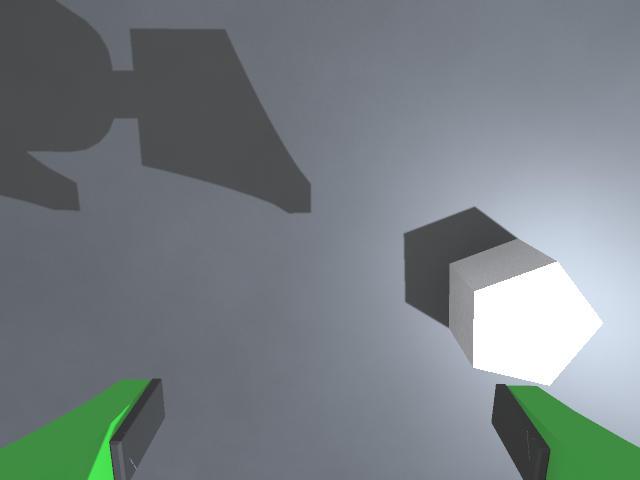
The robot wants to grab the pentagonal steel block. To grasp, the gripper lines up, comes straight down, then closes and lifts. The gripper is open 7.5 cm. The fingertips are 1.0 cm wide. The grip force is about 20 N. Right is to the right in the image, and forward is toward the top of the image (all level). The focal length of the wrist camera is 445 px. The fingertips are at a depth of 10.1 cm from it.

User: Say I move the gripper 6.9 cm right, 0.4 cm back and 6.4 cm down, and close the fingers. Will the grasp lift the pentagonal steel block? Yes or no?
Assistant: Yes

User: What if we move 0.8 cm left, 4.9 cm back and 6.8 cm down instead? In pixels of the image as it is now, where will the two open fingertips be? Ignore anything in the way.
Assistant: (213, 405) and (399, 408)

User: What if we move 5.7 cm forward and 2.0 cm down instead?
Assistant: (173, 138) and (485, 141)
